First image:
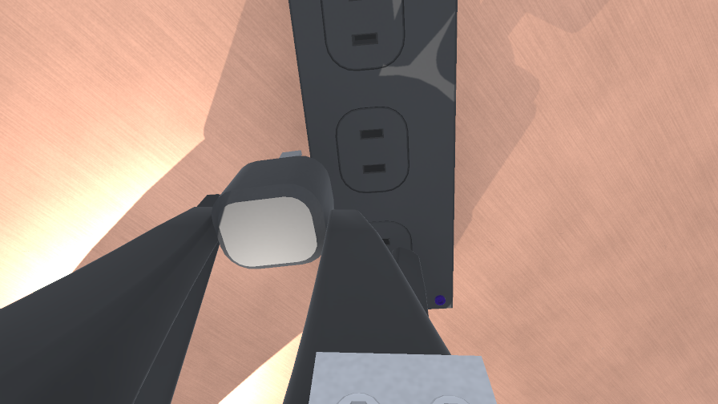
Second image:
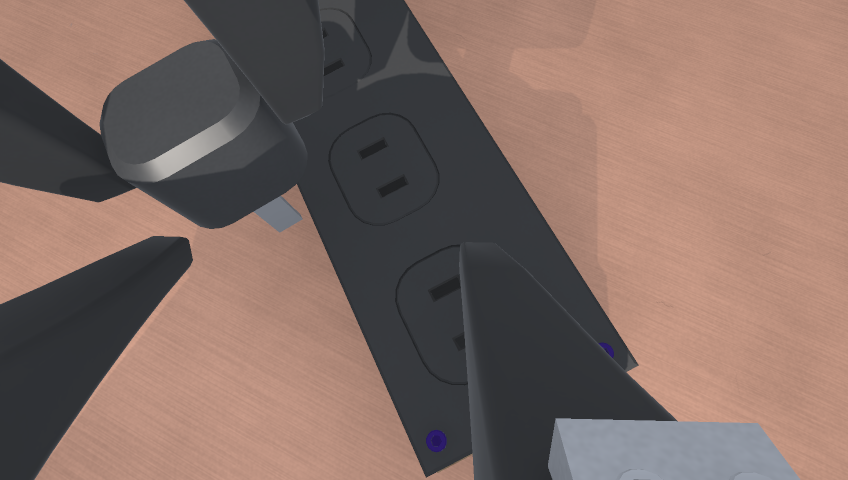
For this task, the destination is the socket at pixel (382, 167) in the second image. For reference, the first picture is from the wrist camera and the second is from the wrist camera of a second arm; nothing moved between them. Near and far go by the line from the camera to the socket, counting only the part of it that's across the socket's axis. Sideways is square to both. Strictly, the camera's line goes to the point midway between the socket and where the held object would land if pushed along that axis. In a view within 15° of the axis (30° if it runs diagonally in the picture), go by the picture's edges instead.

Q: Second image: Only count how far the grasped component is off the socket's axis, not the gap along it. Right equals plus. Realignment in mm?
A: 26 mm
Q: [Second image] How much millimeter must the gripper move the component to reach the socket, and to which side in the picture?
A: 26 mm to the right
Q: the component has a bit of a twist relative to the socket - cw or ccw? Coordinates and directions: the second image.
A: ccw
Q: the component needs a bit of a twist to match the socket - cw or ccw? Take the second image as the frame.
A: cw
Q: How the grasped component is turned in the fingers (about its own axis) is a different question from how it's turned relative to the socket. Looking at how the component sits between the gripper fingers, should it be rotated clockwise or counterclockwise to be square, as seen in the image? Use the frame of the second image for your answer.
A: Clockwise
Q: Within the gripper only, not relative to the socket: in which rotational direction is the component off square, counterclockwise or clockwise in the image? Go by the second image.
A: Counterclockwise
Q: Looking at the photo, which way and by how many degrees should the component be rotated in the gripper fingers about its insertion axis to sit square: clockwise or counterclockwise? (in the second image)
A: clockwise, 9°
